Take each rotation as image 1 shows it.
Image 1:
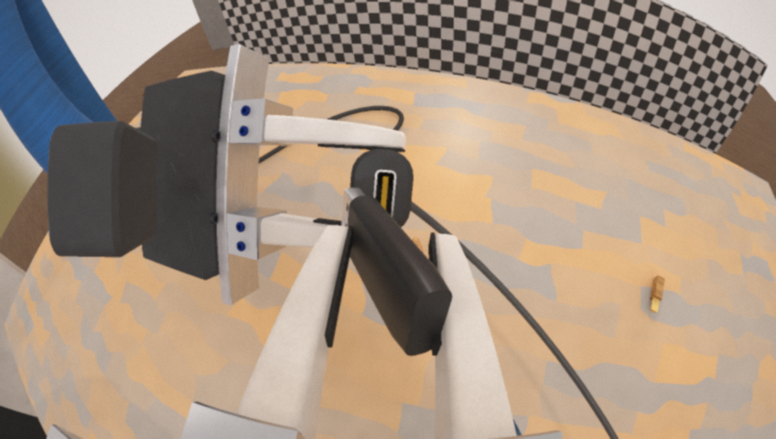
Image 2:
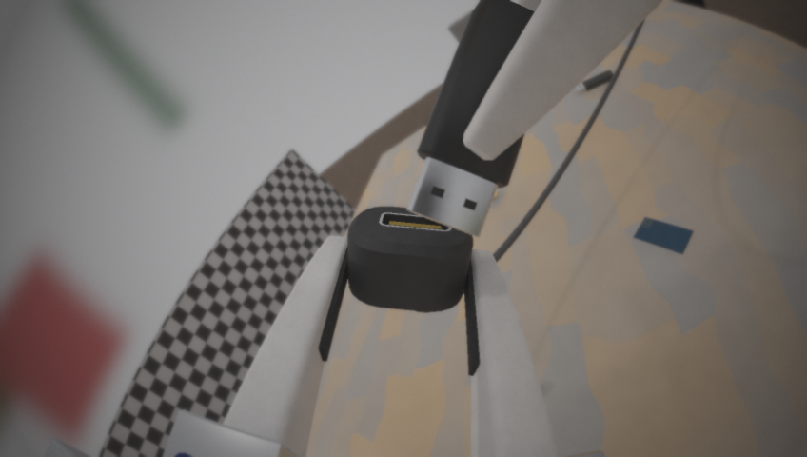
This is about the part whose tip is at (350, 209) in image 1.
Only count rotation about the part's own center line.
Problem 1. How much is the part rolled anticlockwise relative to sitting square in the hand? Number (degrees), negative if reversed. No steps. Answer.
-4
